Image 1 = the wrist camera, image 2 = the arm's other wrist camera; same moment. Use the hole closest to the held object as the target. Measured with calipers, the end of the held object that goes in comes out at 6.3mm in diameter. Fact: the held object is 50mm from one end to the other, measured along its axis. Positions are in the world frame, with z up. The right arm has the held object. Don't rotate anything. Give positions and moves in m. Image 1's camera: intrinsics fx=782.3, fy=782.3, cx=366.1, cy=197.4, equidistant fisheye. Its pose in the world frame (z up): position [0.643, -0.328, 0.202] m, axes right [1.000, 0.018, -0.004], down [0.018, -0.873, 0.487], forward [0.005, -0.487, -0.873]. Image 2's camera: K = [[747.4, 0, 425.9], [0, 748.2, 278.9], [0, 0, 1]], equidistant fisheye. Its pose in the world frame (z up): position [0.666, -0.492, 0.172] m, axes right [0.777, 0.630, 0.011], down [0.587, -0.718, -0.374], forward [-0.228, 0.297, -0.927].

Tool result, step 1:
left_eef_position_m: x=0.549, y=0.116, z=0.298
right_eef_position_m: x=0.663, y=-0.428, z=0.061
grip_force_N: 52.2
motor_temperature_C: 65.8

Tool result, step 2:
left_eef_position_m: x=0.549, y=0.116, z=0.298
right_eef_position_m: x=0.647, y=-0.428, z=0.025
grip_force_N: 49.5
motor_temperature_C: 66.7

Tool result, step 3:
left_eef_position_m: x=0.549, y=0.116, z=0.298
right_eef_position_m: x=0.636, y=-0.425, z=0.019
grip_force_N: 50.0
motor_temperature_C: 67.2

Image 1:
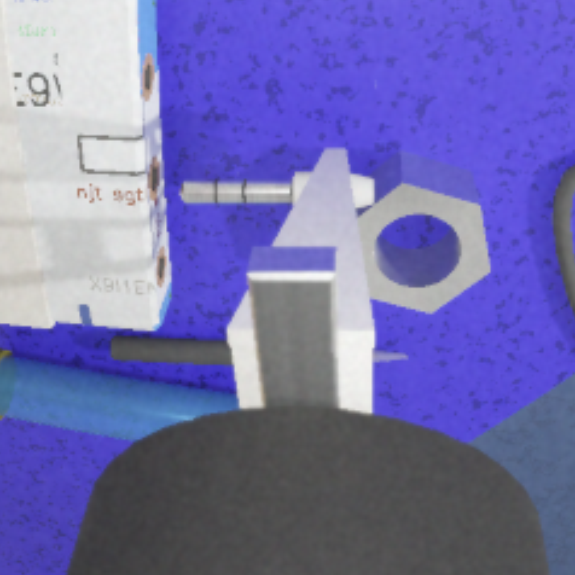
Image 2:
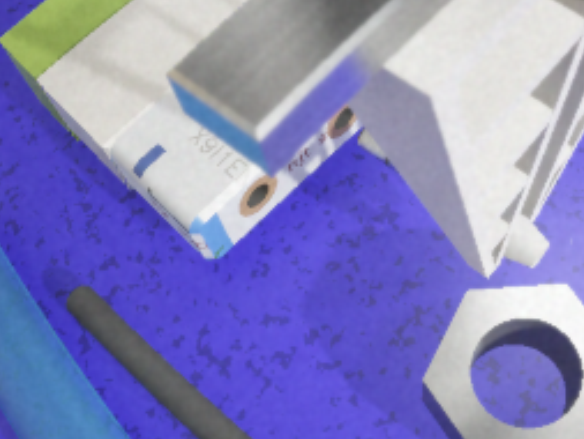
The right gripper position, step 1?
x=0.663, y=-0.428, z=0.061
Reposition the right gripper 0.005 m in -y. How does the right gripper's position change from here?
x=0.000, y=-0.005, z=0.000
